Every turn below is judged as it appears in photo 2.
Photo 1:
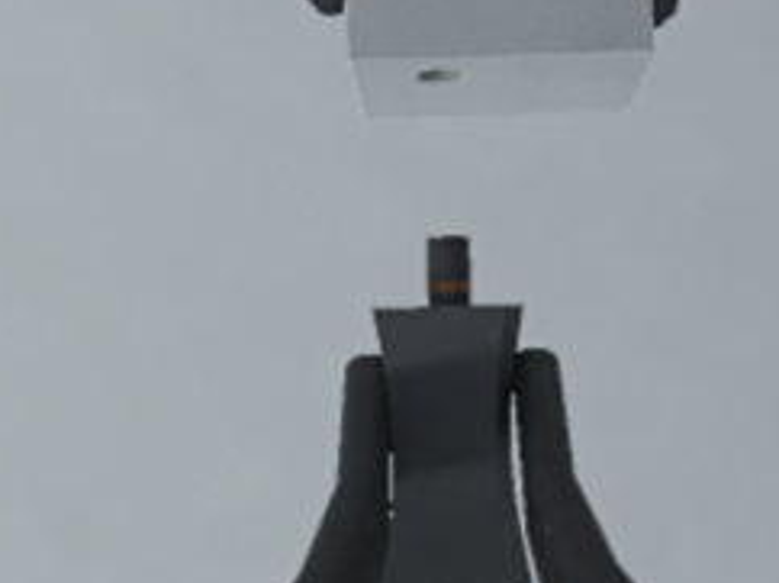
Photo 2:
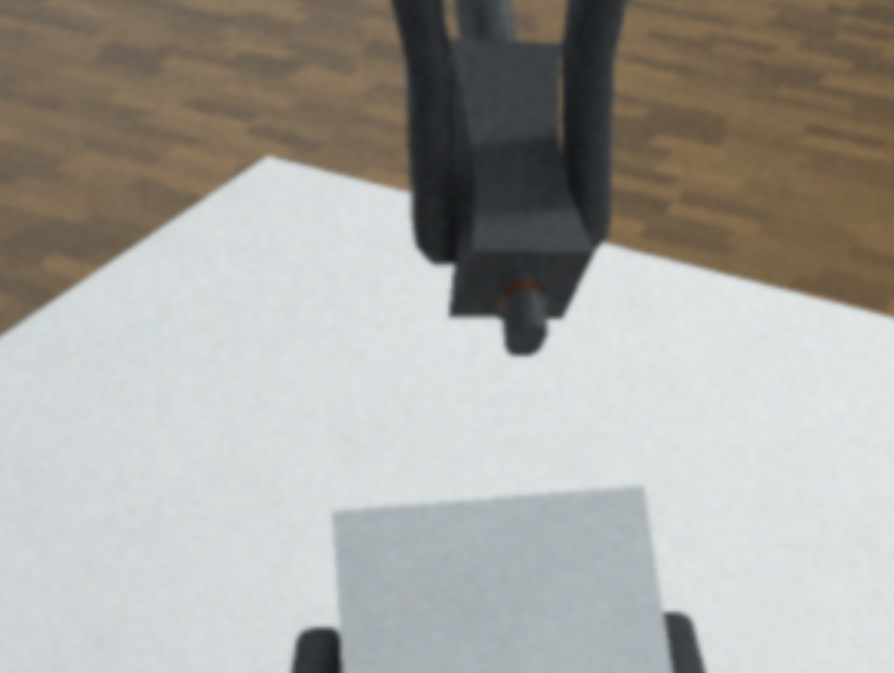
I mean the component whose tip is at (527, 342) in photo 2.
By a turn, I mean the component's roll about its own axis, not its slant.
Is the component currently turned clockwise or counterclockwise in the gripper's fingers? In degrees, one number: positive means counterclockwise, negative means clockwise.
-10

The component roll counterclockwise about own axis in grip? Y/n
No
